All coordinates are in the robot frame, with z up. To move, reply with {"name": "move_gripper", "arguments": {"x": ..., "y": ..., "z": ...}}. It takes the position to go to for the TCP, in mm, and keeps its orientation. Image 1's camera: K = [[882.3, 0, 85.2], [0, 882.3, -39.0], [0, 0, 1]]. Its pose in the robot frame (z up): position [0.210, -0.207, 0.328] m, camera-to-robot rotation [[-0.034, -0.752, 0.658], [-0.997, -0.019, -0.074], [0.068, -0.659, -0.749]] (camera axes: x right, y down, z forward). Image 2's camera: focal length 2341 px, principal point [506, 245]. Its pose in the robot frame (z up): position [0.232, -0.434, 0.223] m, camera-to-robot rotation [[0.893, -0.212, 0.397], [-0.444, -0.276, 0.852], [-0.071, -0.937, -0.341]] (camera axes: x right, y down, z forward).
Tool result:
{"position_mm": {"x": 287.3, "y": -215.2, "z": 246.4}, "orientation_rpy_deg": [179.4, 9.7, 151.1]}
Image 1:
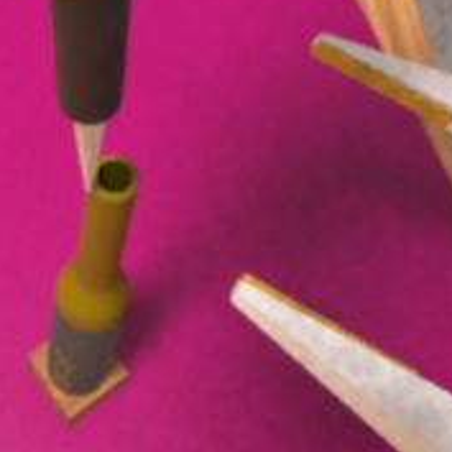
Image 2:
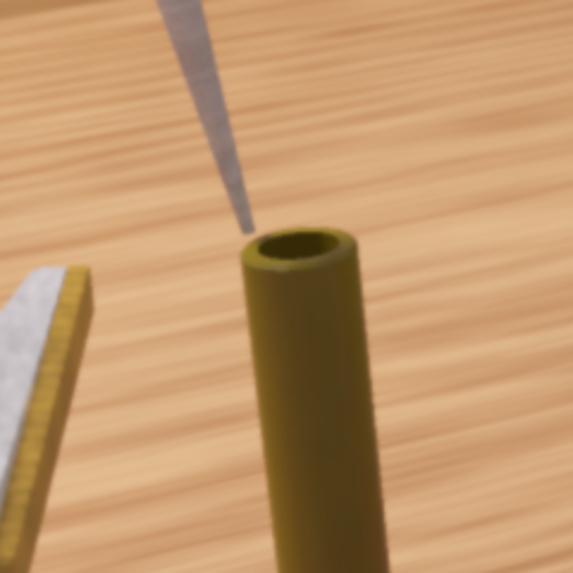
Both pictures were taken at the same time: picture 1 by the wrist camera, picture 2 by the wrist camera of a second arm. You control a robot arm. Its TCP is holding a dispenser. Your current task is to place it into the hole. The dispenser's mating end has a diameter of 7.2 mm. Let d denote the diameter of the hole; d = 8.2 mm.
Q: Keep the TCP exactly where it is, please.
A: {"name": "move_gripper", "arguments": {"x": 287.3, "y": -215.2, "z": 246.4}}
